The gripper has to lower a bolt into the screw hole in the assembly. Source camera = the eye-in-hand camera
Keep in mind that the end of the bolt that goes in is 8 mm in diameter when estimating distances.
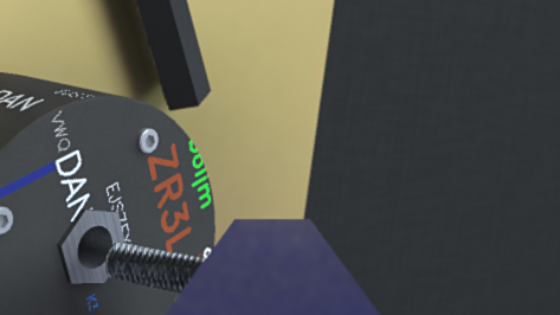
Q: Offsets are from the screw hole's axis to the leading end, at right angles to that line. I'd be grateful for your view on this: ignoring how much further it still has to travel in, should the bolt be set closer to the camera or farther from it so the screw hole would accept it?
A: farther
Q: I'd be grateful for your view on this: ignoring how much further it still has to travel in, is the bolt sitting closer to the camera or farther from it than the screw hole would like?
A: closer
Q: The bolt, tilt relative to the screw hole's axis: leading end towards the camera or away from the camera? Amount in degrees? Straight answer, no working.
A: Towards, 17°
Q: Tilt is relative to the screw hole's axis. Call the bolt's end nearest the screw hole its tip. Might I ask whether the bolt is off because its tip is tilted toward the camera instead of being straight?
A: Yes
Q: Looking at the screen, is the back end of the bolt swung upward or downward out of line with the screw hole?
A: upward
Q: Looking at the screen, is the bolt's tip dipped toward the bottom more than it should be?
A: Yes
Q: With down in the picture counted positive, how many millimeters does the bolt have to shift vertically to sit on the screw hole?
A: -1.1 mm
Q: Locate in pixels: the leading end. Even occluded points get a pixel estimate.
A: x=114, y=260
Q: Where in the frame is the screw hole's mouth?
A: x=95, y=247
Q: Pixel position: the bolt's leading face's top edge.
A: x=119, y=242
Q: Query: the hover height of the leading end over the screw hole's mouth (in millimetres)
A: 8.7 mm
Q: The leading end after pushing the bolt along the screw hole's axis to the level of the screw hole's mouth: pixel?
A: x=87, y=249
